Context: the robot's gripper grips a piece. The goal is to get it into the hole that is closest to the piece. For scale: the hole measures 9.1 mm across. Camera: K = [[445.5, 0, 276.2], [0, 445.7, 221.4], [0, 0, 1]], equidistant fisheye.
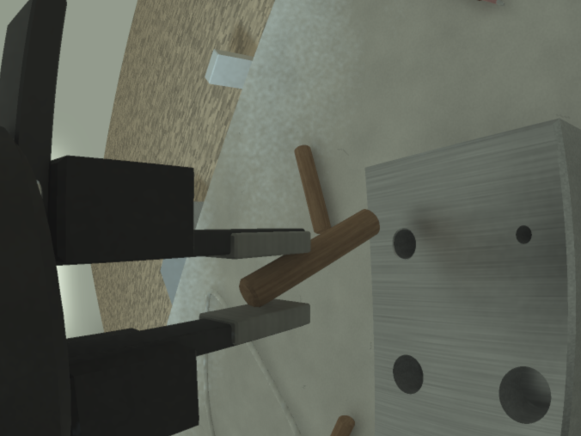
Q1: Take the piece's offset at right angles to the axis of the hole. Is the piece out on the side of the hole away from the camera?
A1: Yes
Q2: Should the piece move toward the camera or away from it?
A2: toward
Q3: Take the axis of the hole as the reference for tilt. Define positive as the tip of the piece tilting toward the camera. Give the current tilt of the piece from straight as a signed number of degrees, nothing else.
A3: 2
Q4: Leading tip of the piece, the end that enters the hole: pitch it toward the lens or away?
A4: Away
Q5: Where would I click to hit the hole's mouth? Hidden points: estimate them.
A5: x=403, y=244
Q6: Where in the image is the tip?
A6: x=371, y=221
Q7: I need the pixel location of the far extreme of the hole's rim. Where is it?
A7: x=392, y=244
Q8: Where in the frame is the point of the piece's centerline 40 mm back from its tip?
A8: x=260, y=287
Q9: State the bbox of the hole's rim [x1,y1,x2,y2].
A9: [392, 229, 415, 259]
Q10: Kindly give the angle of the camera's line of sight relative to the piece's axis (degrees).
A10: 52 deg
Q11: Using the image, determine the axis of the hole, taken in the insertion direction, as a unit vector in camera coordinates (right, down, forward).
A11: [0.84, 0.00, 0.53]
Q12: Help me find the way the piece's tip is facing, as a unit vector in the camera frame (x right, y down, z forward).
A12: [0.78, -0.41, 0.47]
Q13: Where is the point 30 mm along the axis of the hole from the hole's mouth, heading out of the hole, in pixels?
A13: x=326, y=247
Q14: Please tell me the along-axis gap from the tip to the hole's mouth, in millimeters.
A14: 11.1 mm
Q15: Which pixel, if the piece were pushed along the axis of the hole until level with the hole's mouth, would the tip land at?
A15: x=396, y=221
